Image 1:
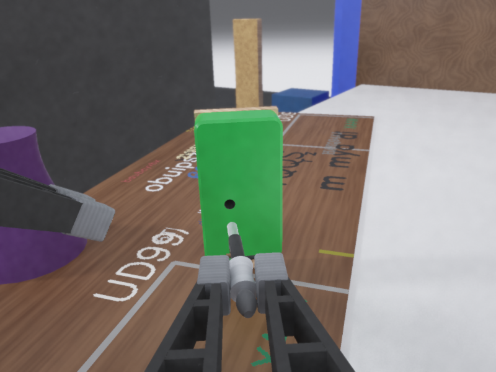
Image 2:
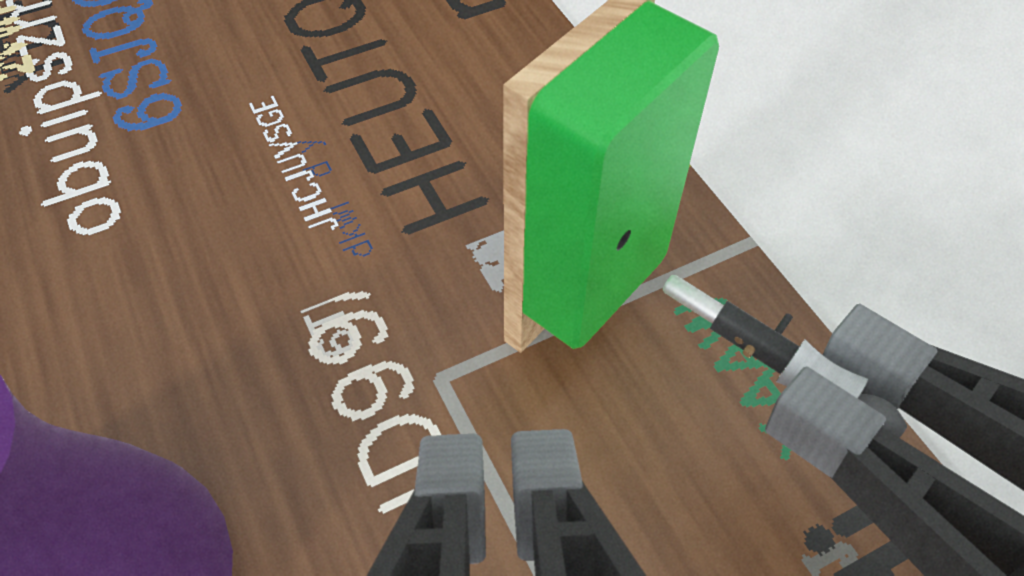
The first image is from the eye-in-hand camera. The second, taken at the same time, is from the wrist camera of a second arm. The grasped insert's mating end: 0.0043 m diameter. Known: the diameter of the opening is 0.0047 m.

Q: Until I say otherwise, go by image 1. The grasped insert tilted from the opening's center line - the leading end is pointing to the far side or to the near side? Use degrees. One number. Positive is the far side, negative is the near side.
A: -4
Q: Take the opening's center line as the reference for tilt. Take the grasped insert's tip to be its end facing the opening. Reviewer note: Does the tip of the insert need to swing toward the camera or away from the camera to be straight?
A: The tip needs to swing 4° away from the camera.
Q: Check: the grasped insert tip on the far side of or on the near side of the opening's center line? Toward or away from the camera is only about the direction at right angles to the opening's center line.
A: far side
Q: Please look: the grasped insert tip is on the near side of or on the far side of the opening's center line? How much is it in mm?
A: 4.6 mm to the far side
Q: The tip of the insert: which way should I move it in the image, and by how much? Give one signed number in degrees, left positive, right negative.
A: -3°
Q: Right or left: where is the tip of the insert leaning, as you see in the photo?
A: left
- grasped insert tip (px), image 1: (231, 225)
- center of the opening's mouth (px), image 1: (229, 204)
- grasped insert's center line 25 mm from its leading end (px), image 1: (238, 261)
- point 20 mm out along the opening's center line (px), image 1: (231, 225)
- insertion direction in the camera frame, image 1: [-0.08, -0.39, 0.92]
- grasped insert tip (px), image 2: (667, 282)
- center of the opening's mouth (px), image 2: (623, 240)
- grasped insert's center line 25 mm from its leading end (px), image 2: (774, 350)
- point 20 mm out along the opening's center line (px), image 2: (706, 292)
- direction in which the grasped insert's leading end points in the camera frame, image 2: [-0.79, -0.54, 0.28]
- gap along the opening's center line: 11.5 mm
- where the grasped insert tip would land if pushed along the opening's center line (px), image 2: (621, 252)
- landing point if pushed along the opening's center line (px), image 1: (230, 213)
